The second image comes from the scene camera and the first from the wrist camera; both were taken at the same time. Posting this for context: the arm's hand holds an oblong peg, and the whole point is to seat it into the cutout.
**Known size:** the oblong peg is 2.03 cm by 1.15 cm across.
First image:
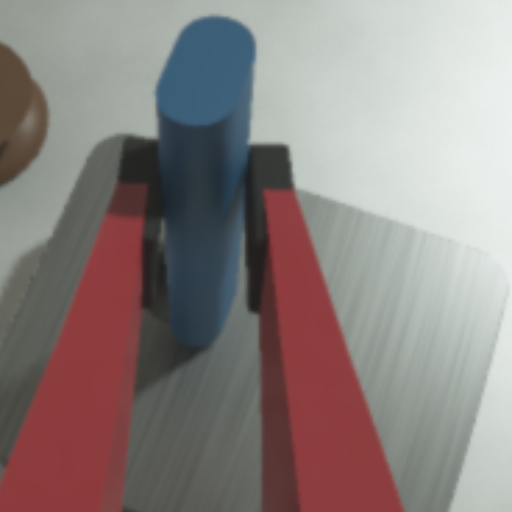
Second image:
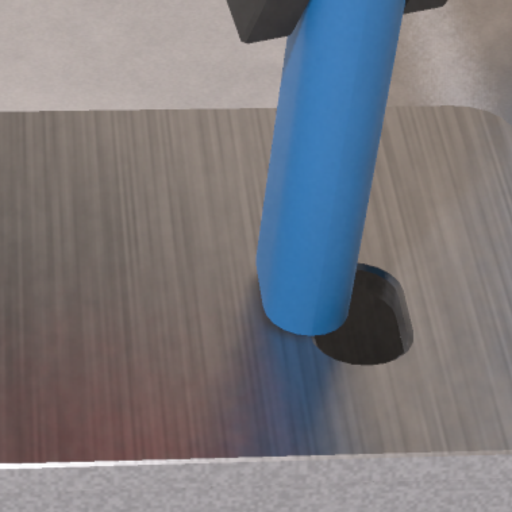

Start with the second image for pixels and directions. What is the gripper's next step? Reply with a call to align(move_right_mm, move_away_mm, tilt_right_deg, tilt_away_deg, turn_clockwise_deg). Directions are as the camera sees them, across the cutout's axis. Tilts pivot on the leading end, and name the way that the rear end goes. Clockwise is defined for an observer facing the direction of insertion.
align(7.8, -3.7, -4, 4, 1)
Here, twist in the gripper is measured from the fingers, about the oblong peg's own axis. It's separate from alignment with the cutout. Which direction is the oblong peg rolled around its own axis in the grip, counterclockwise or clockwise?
Clockwise
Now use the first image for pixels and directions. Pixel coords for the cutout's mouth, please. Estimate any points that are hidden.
(181,274)
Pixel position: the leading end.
(203,303)
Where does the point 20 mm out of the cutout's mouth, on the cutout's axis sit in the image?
(182,238)
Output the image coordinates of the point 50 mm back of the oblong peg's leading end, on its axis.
(205,181)
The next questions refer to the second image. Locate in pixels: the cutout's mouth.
(357,312)
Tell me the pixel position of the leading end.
(301,284)
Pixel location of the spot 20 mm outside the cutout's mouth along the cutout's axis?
(368,189)
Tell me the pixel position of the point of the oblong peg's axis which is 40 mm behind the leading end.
(340,41)
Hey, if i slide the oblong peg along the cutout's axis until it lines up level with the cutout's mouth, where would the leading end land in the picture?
(300,291)
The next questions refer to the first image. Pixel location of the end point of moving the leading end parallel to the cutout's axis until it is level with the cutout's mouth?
(203,305)
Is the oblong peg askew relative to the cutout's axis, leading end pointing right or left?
Right
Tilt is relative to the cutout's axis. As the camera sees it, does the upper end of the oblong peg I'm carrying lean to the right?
No
